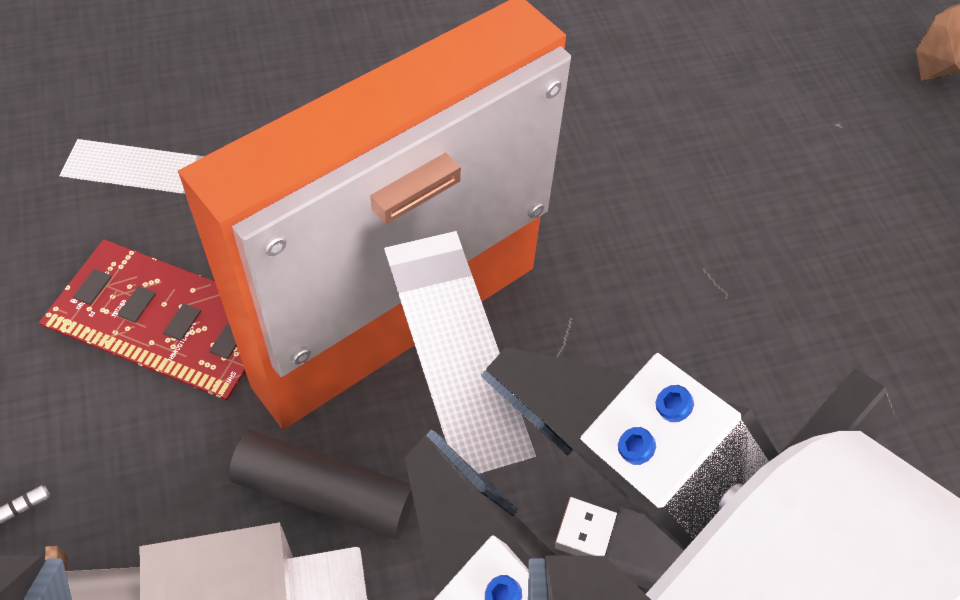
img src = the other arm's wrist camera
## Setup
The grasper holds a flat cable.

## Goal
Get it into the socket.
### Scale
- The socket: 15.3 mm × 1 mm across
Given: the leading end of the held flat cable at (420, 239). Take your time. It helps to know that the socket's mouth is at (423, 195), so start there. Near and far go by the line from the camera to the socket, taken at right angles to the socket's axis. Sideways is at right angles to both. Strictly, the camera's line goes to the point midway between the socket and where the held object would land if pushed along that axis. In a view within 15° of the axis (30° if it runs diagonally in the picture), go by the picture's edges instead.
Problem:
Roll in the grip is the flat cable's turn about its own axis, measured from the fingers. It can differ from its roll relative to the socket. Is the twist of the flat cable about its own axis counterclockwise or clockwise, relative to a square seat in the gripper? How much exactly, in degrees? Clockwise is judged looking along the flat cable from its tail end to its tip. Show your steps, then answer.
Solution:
Across its tip, its midline runs from (385, 248) to (455, 231)
Square in the fingers, that would run from (387, 253) to (453, 225)
So it's rolled about 22° clockwise
Answer: Clockwise, 22 degrees
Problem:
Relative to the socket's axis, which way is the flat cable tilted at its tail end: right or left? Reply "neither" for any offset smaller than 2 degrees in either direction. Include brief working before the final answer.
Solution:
Tip at (420, 239)
30 mm back along its center line: (467, 379)
If it were straight, that would be at (518, 345)
The difference has a component of 60.0 px left
At about 5.44 px/mm, that's 60.0 / 5.44 = 11.0 mm
Its tail end leans asin(11.0 / 30) = 22° that way, so its tip points right
Answer: Left
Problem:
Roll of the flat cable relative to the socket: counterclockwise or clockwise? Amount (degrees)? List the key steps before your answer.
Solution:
Across its tip, its midline runs from (385, 248) to (455, 231)
Matched to the socket, that would run from (385, 248) to (455, 231)
So it's rolled about 0°
Answer: 0 degrees
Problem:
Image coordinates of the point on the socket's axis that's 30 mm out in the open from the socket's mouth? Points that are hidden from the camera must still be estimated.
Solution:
(518, 296)
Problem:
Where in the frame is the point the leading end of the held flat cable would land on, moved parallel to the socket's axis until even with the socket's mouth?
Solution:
(396, 213)
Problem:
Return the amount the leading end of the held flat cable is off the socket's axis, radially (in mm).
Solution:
6.8 mm
